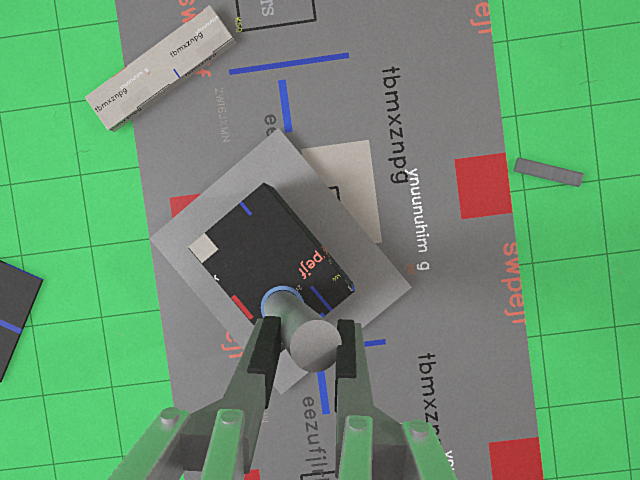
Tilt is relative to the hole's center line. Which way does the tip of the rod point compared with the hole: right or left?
Left
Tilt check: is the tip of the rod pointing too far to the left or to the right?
left
